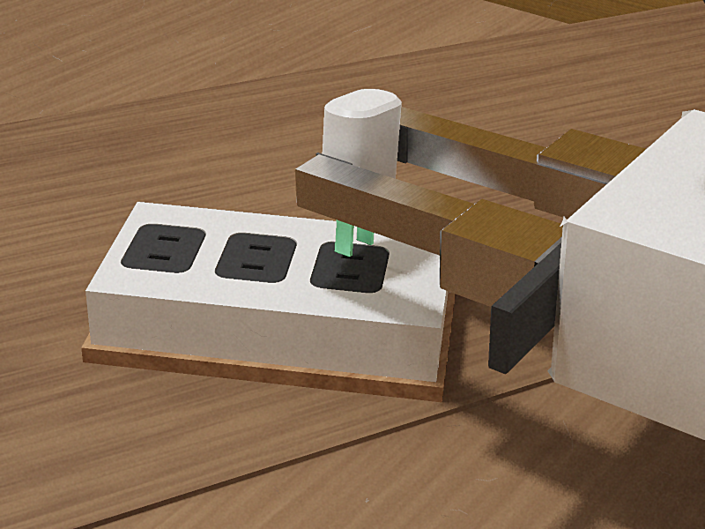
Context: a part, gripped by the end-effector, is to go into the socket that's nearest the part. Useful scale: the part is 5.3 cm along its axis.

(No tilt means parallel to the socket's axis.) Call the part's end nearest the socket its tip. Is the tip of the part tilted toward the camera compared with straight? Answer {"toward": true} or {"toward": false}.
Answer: {"toward": true}
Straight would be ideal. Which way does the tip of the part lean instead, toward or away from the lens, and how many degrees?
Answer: Toward the lens, 7°
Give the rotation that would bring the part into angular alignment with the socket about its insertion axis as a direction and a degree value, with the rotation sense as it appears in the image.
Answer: anticlockwise 28 deg
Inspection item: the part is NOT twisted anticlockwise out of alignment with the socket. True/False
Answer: True
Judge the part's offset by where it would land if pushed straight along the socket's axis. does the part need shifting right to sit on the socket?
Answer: no
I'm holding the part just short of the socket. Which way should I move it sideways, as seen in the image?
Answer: Left.
